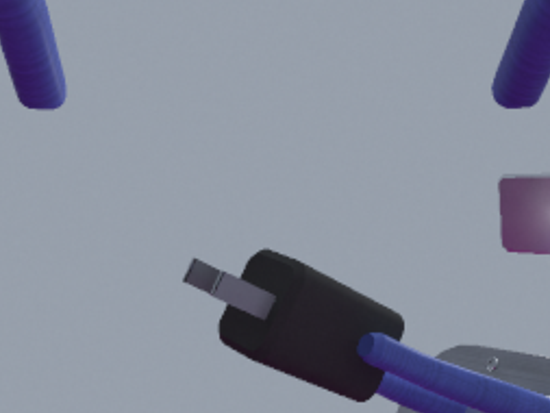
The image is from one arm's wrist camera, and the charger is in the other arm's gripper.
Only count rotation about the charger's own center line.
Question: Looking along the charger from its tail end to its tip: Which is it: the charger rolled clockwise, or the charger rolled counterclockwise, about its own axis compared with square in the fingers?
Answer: Counterclockwise
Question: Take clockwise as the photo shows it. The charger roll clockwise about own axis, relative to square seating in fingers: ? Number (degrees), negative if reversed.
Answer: 9
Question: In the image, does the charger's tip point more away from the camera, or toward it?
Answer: Toward
